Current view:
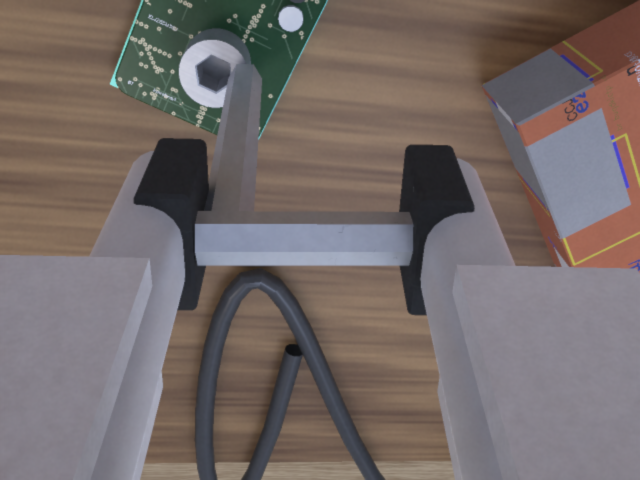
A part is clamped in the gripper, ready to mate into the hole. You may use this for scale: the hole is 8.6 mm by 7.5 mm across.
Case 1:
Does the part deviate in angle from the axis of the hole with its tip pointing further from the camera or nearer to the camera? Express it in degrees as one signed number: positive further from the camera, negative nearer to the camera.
+1
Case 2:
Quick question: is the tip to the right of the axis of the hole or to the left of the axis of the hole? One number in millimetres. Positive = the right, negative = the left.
+7.2
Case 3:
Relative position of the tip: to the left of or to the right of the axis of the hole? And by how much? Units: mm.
right, 7.2 mm
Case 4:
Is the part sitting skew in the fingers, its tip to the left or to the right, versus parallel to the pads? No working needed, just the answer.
left
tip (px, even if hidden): (245, 77)
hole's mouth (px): (213, 74)
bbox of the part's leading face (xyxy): [231, 65, 258, 90]
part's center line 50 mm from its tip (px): (234, 165)
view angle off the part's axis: 17°
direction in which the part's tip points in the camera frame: [-0.05, -0.49, 0.87]
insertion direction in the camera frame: [-0.03, -0.50, 0.87]
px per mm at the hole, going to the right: 4.4
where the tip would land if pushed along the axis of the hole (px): (245, 75)
